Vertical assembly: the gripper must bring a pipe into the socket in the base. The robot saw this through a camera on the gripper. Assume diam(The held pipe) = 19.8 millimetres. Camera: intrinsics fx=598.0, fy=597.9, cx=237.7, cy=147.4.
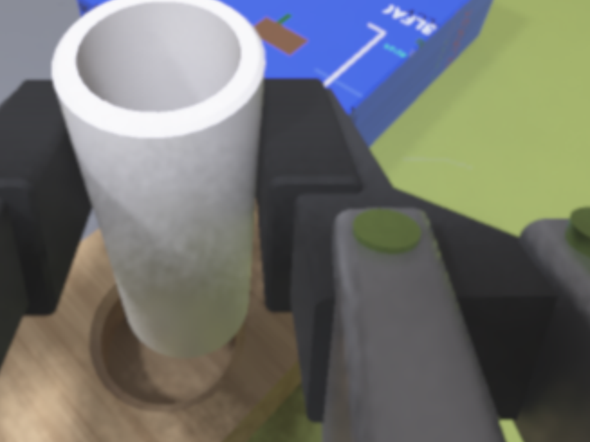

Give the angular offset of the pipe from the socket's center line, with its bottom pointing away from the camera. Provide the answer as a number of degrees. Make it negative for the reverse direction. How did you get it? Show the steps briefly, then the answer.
If it were straight, the pipe would be seen about 26° from end-on
It's seen about 25° from end-on
Its rear end leans 26 - 25 = 1° towards the camera, so its bottom points away from the camera
Answer: 1

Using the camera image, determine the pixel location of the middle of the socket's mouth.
(167, 330)

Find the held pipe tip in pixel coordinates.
(187, 297)

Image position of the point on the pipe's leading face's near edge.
(198, 356)

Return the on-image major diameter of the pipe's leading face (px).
123

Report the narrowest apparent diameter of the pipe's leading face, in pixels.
113

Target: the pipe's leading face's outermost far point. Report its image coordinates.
(177, 244)

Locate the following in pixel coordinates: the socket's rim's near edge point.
(178, 399)

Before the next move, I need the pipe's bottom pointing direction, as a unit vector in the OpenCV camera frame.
[-0.02, 0.63, 0.78]

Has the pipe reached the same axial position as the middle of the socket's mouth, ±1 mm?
No

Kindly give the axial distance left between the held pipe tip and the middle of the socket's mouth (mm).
9.7

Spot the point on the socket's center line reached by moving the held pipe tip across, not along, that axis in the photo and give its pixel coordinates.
(162, 306)

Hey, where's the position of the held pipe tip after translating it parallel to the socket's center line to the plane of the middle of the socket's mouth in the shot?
(190, 321)
